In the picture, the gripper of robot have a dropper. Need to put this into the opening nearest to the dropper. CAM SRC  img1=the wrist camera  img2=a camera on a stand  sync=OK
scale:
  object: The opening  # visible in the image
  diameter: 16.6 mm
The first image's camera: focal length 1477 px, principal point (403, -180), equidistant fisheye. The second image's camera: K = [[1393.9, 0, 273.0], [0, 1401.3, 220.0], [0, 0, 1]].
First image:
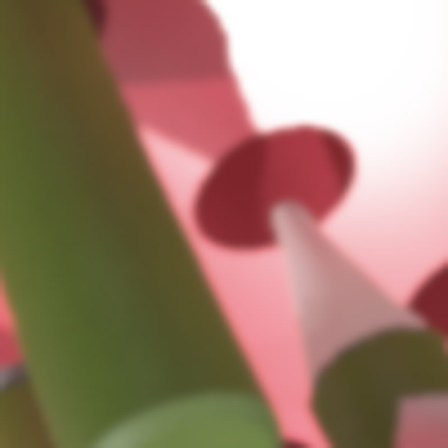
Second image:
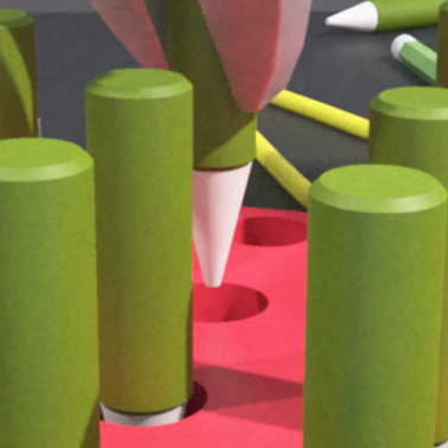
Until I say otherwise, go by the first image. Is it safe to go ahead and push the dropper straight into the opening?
Yes. It's lined up and straight, so slide it straight in.
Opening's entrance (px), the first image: (276, 189)
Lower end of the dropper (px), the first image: (285, 211)
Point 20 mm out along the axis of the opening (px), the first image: (367, 350)
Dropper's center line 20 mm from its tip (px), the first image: (378, 377)
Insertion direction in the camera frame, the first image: [-0.43, -0.51, 0.75]
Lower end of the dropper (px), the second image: (212, 284)
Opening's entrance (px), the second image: (214, 301)
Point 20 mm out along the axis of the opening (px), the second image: (214, 175)
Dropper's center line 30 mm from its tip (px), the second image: (212, 89)
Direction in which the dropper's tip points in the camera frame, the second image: [-0.01, 0.95, 0.32]
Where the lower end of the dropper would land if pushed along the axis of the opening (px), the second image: (212, 301)
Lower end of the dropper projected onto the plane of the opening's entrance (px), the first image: (273, 189)
